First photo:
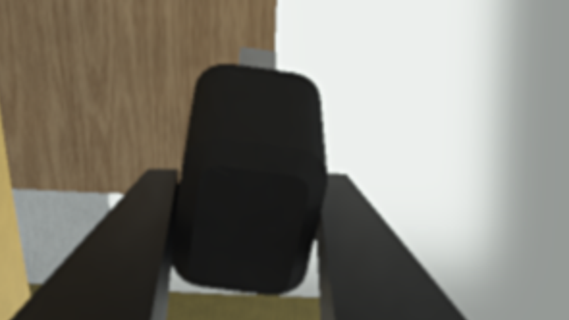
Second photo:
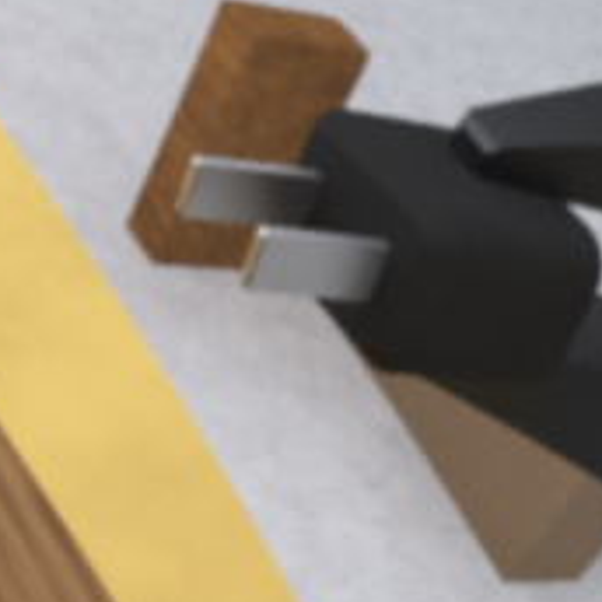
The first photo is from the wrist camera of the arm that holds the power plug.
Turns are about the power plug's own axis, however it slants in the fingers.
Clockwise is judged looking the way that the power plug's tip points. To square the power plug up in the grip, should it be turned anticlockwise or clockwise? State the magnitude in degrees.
Anticlockwise, 7°
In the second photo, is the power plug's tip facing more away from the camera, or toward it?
Toward
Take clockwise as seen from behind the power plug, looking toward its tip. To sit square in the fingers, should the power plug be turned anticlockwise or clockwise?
Anticlockwise
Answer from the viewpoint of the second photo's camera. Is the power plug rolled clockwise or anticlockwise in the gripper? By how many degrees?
Anticlockwise, 7°
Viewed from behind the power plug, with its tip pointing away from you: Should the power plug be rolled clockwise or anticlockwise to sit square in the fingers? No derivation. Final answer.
Anticlockwise
